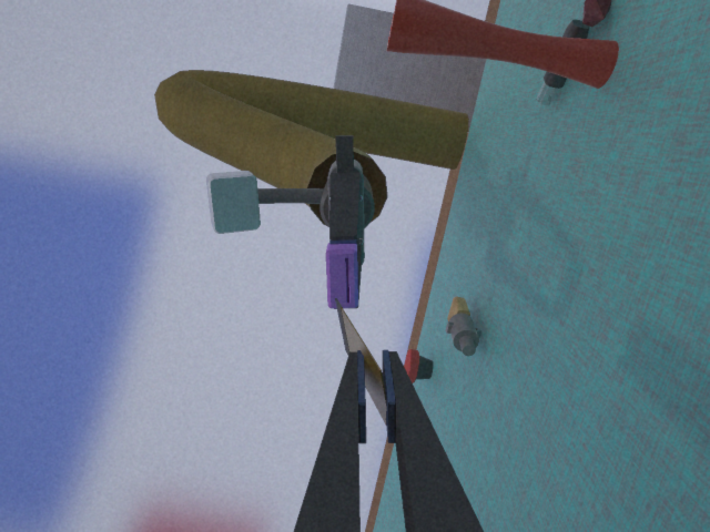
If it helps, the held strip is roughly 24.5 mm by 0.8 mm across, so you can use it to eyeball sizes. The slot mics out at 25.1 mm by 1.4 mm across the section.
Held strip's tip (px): [341, 324]
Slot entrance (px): [347, 280]
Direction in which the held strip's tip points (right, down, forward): [-0.26, -0.30, 0.92]
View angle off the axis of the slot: 21°
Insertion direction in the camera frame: [0.00, -0.32, 0.95]
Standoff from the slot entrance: 55.9 mm
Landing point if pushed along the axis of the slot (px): [343, 277]
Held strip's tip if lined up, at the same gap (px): [346, 328]
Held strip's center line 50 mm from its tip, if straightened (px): [337, 393]
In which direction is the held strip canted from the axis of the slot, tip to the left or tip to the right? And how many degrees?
Left, 15°
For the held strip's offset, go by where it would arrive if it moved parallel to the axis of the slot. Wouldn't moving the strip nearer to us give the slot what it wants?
No
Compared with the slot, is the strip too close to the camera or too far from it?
Too close
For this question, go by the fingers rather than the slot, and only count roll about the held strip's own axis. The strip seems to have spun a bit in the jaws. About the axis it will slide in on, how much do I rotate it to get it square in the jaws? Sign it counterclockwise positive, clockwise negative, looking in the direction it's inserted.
-9°
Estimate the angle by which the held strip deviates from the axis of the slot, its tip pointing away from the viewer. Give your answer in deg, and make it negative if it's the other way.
+1
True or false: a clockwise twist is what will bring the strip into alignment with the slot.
True
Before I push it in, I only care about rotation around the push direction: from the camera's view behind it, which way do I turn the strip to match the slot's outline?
Clockwise
